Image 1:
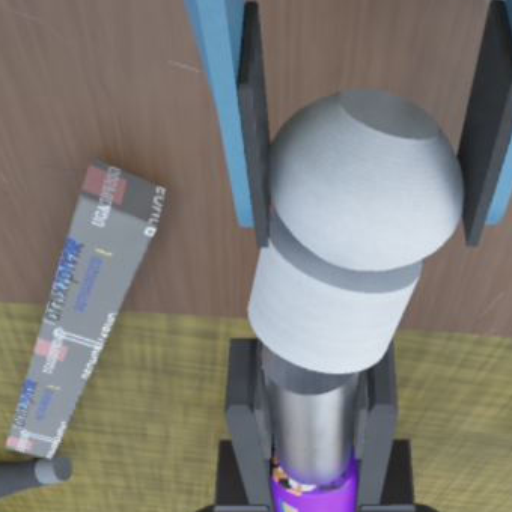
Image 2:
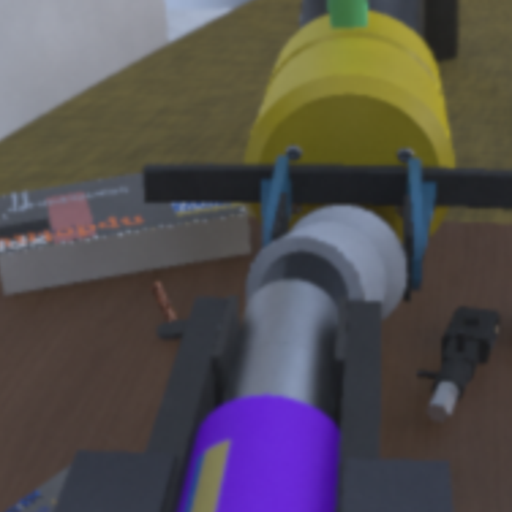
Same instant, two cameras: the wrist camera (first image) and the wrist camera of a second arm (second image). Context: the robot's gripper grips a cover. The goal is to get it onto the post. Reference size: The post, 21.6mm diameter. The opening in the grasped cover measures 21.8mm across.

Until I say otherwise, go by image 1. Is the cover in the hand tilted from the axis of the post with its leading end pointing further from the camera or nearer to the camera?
Nearer
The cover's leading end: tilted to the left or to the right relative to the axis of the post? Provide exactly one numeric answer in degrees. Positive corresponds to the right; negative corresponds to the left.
-15
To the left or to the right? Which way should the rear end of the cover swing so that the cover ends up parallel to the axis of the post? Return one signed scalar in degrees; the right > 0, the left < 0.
-15
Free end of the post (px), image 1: (310, 353)
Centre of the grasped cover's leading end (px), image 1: (319, 322)
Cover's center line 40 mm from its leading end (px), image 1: (383, 129)
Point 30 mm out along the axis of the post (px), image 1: (307, 256)
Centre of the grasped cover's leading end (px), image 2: (303, 297)
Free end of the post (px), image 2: (291, 323)
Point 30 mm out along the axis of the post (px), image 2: (301, 264)
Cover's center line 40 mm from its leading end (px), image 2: (352, 263)
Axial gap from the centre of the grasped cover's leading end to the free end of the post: 11.5 mm
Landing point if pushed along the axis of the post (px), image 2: (300, 321)
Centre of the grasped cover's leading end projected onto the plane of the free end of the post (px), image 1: (319, 355)
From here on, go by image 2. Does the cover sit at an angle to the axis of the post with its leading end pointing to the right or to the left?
Left
